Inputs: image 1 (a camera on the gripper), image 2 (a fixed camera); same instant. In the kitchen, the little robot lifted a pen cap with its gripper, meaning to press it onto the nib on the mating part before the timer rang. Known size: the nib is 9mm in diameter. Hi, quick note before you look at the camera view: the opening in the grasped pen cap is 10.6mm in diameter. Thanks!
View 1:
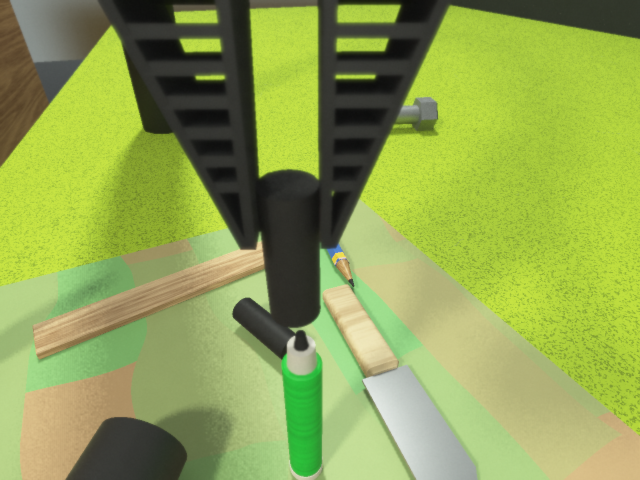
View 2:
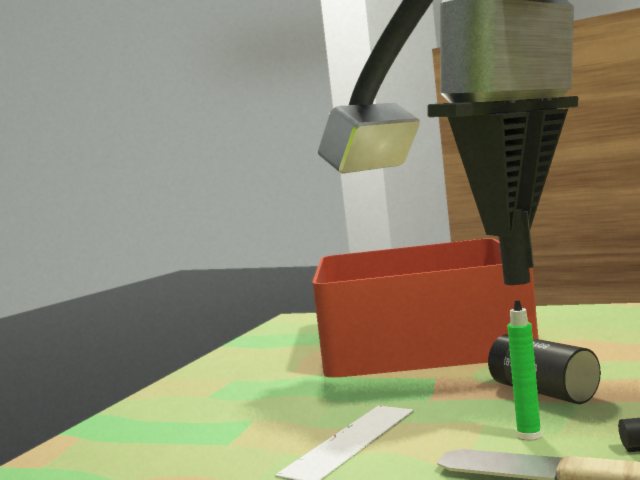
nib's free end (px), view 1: (300, 333)
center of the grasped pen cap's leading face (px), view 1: (295, 309)
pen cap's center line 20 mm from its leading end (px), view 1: (291, 250)
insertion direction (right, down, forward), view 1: [0.01, 0.82, 0.58]
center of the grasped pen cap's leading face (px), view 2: (517, 283)
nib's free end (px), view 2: (517, 300)
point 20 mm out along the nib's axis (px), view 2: (513, 263)
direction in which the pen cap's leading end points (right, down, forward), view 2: [0.13, 0.99, 0.07]
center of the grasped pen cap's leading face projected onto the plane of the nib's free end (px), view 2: (518, 300)
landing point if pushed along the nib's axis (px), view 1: (296, 332)
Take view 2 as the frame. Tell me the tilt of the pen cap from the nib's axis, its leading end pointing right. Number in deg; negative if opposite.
1
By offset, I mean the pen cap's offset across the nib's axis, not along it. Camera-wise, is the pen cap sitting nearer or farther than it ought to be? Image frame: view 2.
farther
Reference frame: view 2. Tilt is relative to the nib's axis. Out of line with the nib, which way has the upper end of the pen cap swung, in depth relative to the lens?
Away from the lens
